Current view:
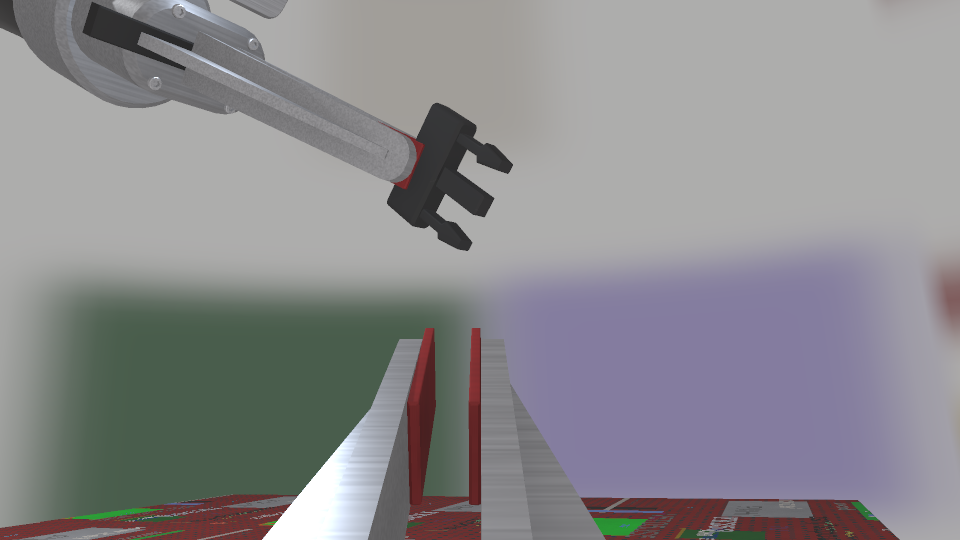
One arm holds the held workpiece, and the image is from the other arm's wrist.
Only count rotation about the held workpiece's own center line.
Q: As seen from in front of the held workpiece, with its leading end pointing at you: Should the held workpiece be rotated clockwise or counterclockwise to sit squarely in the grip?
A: Clockwise
